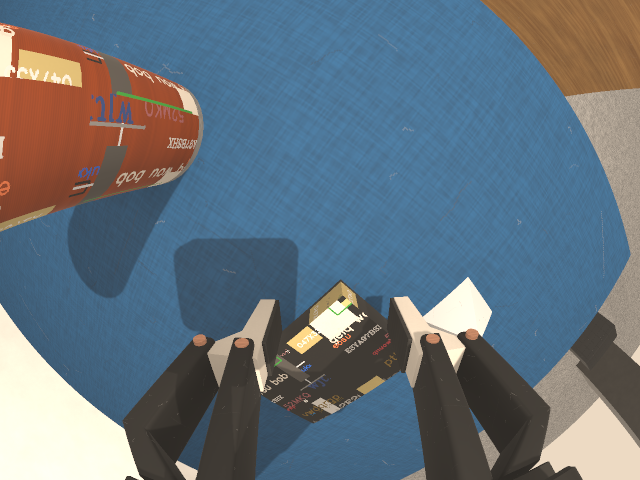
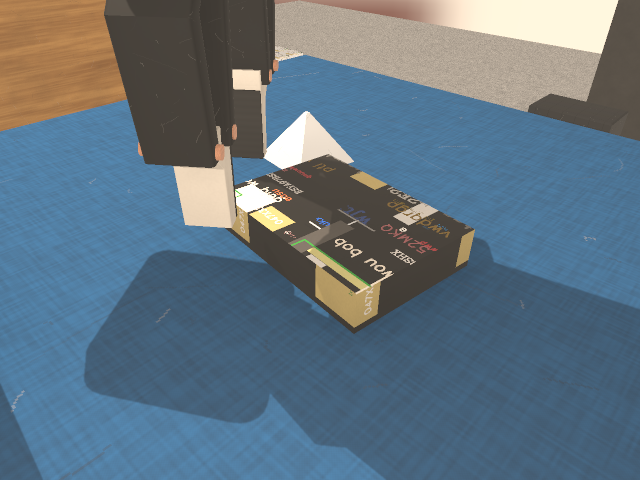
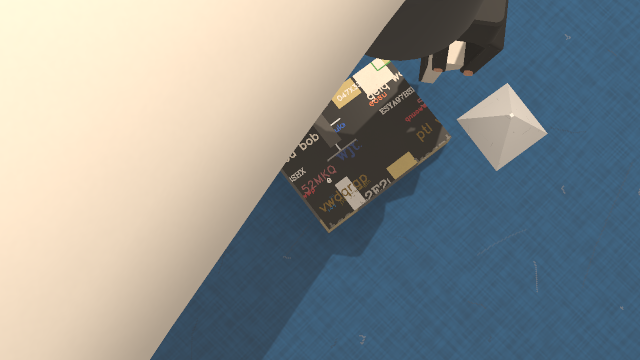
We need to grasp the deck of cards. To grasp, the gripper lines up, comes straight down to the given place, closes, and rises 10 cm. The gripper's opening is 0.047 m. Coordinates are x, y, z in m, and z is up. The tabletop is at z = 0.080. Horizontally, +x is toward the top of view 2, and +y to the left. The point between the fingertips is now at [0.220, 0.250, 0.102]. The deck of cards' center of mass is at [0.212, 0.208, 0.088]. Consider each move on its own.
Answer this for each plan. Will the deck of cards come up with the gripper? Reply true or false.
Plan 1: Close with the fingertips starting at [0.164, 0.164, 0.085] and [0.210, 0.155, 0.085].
false
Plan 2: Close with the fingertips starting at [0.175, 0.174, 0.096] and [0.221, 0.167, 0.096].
false
